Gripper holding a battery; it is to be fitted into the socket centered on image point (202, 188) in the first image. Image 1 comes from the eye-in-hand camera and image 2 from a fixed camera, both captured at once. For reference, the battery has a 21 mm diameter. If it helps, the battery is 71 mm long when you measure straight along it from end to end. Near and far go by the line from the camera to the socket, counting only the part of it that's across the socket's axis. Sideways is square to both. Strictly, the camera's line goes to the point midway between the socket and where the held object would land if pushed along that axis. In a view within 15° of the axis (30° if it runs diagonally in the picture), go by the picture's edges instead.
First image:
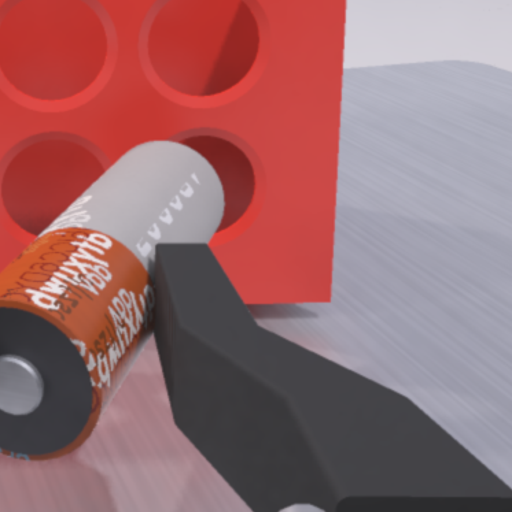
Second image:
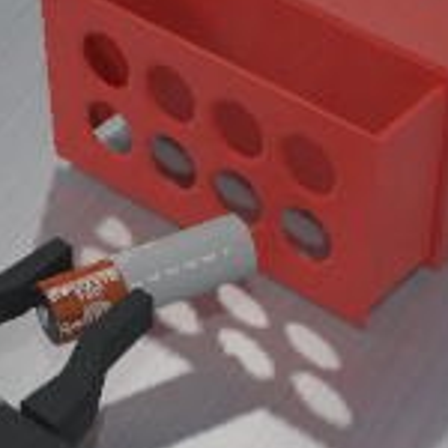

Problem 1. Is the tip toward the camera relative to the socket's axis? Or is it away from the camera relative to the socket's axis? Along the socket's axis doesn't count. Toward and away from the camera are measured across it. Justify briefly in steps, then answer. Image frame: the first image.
The first image: tip at (165, 197), socket at (202, 188)
The second image: tip at (241, 243), socket at (303, 237)
Let g be the gap along the axis, d the offset away from the first image's camera, and s the offset to the right in the first image
s ≈ -6.9 mm
In the first image it looks -1.3 mm out along the axis: 0.36 g + 0.93 d + 0.04 s = -1.3
In the second image it looks 16.6 mm out along the axis: 0.8 g + 0.35 d - 0.49 s = 16.6
Solving: g = 20.5 mm, d = -9.0 mm
=> toward
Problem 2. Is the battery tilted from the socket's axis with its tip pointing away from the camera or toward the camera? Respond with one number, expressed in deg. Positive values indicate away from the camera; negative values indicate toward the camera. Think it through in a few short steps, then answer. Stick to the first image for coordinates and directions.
Tip at (165, 197)
50 mm back along its center line: (72, 312)
If it were straight, that would be at (211, 326)
The difference has a component of 50.8 px toward the camera
At about 6.9 px/mm, that's 50.8 / 6.9 = 7.4 mm
Its back end leans asin(7.4 / 50) = 9° that way, so its tip points away from the camera
=> 9
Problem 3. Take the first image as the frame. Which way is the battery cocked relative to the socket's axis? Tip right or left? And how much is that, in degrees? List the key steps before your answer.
Tip at (165, 197)
50 mm back along its center line: (72, 312)
If it were straight, that would be at (211, 326)
The difference has a component of 124.3 px left
At about 7.52 px/mm, that's 124.3 / 7.52 = 16.5 mm
Its back end leans asin(16.5 / 50) = 19° that way, so its tip points right
=> right, 19°
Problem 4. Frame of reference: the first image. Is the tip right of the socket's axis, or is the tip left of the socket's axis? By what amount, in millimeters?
left, 6.9 mm
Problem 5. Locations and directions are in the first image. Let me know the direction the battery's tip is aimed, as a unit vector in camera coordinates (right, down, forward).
[0.38, -0.24, 0.89]
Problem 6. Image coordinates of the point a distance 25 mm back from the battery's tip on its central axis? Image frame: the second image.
(173, 268)
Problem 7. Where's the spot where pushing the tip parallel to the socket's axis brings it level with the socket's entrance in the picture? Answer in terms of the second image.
(281, 211)
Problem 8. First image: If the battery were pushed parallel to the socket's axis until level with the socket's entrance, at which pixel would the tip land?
(153, 161)
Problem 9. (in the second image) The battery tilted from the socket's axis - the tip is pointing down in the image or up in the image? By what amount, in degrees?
down, 18°
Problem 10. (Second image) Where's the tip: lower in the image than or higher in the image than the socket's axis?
higher
